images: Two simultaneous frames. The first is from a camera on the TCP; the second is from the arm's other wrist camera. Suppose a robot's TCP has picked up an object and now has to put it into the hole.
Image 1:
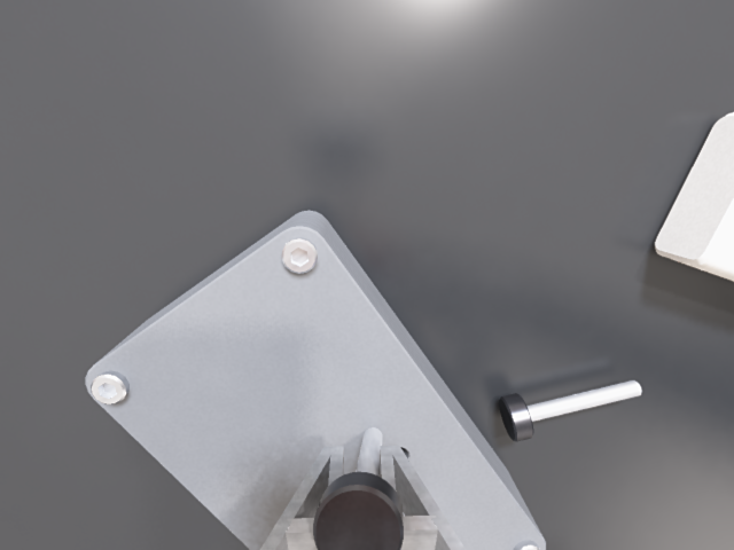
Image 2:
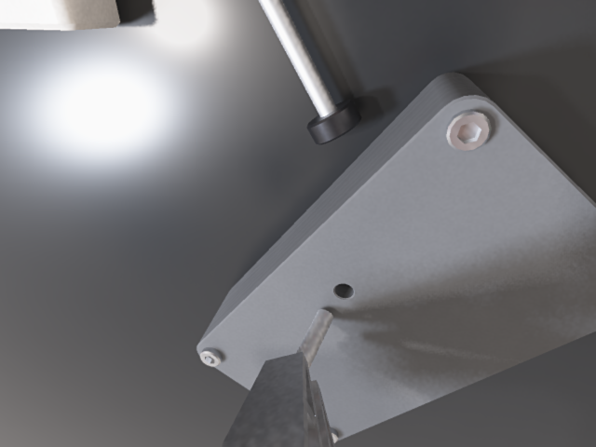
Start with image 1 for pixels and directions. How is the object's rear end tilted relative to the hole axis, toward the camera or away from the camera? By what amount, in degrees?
toward, 18.1°
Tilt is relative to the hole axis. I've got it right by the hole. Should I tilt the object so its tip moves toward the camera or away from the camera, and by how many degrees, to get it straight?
Tip toward the camera, 18.1°
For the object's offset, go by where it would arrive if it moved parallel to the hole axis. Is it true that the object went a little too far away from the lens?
No
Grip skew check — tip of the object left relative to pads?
no
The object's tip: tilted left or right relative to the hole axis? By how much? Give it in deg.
right, 4.7°
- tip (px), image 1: (373, 436)
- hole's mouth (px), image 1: (399, 456)
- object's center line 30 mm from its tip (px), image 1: (362, 505)
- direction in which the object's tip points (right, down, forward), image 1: [0.06, 0.02, 1.00]
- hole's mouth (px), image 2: (344, 291)
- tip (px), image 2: (326, 314)
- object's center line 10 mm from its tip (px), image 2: (308, 348)
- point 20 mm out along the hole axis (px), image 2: (331, 361)
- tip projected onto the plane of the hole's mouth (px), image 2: (326, 311)
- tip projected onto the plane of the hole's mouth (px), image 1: (372, 434)
